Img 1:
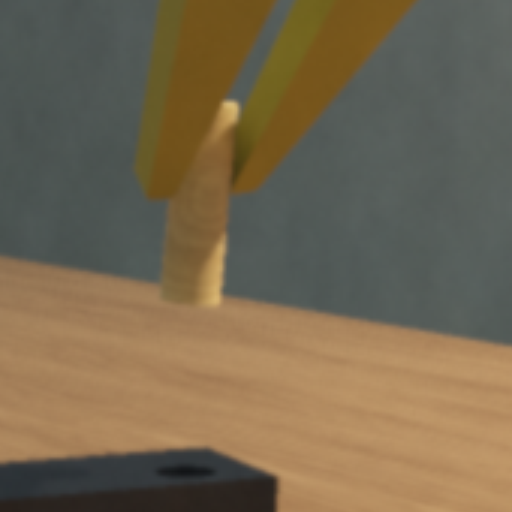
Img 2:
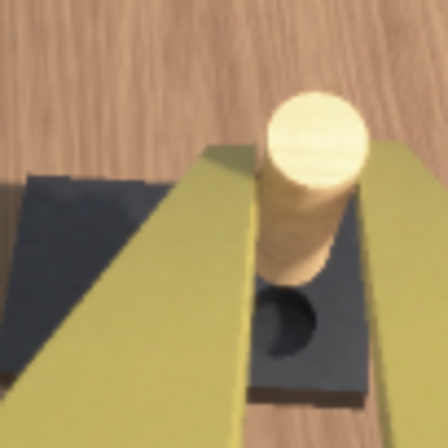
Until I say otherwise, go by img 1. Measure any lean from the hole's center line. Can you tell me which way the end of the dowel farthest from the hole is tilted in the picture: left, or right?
Right
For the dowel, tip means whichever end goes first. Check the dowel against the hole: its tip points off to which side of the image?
Left
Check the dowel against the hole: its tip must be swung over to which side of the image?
Right
